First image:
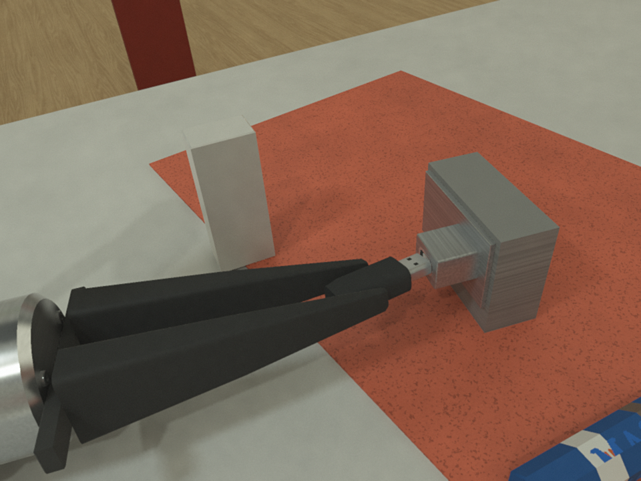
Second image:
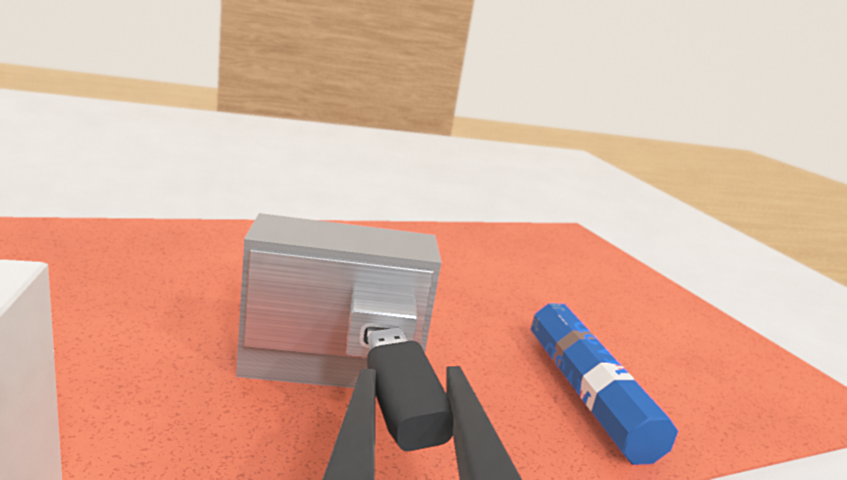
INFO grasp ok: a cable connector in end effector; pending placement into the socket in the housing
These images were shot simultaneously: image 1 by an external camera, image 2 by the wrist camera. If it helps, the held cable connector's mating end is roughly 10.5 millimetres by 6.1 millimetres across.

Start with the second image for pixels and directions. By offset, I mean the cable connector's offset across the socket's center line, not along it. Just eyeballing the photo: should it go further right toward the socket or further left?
It should go further left.
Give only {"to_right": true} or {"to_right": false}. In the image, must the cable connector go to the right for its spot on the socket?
{"to_right": false}
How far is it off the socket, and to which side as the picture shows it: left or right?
1.2 mm to the right
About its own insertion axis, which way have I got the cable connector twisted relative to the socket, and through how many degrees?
Counterclockwise, through 9 degrees.
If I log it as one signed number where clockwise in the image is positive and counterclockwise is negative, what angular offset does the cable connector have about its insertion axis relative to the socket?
-9°
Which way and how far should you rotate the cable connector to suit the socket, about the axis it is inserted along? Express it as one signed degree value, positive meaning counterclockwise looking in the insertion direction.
-9°
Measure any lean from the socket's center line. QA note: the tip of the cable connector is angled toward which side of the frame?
Left
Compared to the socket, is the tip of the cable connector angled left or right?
Left.
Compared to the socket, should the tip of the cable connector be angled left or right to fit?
Right.
